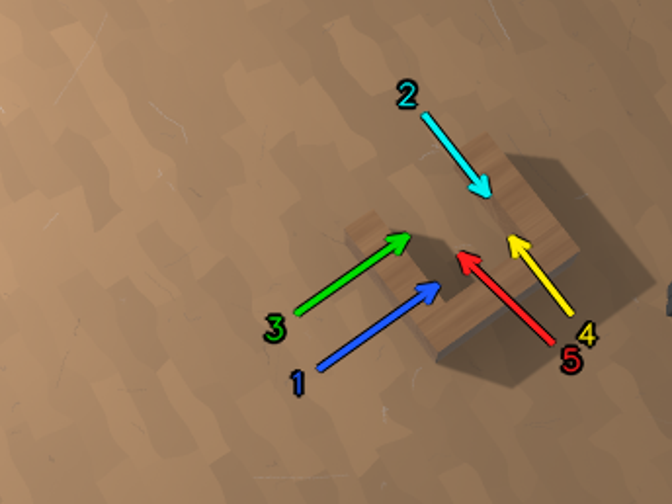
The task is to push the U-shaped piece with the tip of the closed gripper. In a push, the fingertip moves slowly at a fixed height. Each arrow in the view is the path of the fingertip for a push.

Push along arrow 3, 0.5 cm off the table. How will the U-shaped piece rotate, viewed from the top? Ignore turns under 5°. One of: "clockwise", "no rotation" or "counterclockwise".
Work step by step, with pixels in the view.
The push goes from (297, 312) to (405, 236).
In the view, it goes mostly right.
The center of mass is at (469, 258). Projected to the push's height, it's at (467, 263).
The push's line passes above the center of mass.
Pushing right, above the center of mass, turns it clockwise.
Answer: clockwise
